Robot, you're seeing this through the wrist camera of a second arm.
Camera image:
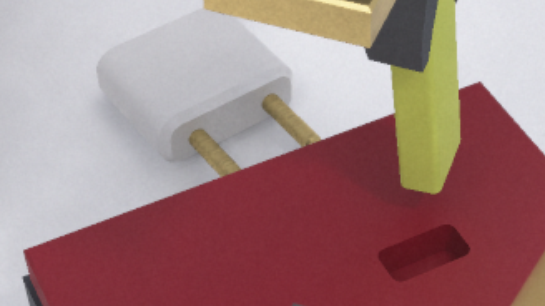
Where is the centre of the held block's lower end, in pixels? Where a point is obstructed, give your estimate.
(431, 164)

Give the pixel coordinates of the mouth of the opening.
(424, 252)

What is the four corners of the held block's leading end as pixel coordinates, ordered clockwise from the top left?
(426, 136), (456, 141), (436, 193), (405, 187)

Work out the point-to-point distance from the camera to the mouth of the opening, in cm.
25.5 cm

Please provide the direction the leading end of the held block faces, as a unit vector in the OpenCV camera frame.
[0.05, 0.70, 0.71]

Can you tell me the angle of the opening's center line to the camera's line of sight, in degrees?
41°

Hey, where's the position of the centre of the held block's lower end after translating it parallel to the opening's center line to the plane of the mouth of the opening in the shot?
(430, 194)

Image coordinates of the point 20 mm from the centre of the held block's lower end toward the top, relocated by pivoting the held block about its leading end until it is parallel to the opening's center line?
(434, 80)

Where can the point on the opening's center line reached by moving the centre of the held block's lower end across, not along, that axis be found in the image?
(424, 222)

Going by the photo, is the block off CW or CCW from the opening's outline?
It's off 43° CCW.

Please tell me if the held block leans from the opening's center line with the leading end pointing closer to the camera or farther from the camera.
farther

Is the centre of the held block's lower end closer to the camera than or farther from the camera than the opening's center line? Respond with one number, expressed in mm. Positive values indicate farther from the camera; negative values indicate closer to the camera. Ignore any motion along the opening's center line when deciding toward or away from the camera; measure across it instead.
14

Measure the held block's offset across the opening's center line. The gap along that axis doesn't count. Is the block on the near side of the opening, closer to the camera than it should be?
No

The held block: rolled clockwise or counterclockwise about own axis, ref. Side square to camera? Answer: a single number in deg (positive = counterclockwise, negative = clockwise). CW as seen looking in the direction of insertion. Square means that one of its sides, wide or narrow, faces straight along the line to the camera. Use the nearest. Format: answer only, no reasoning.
-20

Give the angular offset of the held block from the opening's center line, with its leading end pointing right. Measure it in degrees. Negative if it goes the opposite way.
4

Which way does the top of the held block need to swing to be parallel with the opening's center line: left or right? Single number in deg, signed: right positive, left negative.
4

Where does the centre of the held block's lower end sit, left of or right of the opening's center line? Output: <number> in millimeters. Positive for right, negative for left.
1

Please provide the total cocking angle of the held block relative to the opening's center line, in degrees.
5°
